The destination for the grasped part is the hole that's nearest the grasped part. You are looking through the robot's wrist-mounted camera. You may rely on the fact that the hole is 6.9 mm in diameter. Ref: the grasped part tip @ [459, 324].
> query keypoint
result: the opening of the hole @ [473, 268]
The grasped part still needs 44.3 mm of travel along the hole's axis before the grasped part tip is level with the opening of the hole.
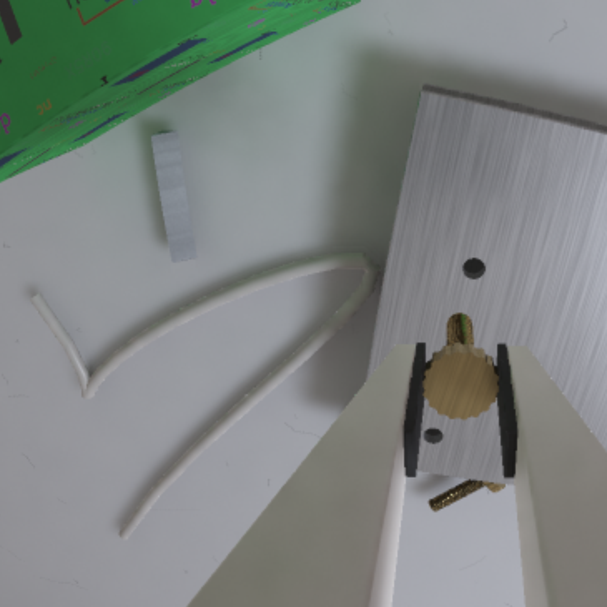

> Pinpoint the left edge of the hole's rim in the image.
[462, 269]
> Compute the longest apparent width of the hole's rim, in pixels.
23 px
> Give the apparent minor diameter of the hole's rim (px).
21 px
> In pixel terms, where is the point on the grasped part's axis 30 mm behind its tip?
[460, 383]
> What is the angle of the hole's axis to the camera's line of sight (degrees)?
22 degrees
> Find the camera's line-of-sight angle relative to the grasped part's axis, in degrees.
22 degrees
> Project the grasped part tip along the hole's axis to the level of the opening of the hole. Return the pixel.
[457, 254]
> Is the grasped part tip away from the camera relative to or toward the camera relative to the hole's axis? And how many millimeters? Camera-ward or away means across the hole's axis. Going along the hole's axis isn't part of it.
Toward, 5 mm
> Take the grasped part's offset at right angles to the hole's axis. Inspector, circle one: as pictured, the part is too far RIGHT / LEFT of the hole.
Left
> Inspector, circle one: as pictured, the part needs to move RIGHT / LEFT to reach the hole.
Right
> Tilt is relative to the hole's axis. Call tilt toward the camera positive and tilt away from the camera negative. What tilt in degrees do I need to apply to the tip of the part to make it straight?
+6°
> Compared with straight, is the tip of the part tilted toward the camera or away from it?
The tip is tilted 6° away from the camera.
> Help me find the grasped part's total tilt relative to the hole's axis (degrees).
6 degrees
